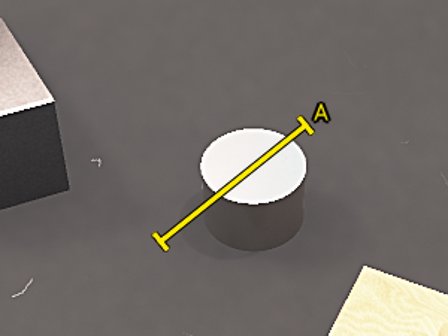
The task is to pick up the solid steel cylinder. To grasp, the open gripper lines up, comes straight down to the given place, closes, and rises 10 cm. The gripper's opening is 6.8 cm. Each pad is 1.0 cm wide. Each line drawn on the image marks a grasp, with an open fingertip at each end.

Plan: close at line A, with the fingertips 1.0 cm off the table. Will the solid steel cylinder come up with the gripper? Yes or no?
Yes
